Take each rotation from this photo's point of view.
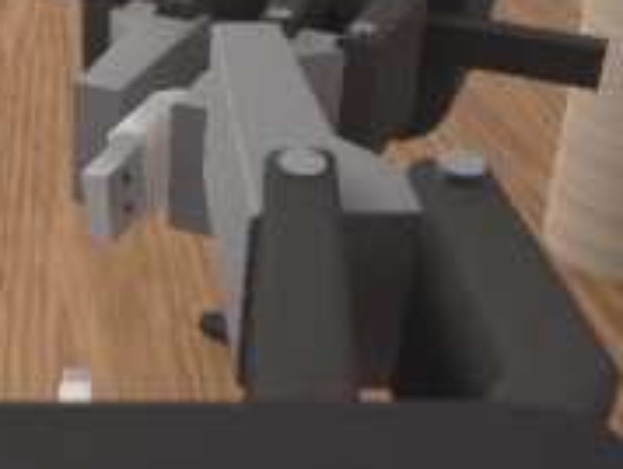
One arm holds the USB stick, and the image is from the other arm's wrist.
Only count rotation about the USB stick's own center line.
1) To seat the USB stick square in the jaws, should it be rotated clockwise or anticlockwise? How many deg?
clockwise, 6°

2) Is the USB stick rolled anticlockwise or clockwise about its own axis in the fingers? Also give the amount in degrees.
anticlockwise, 6°
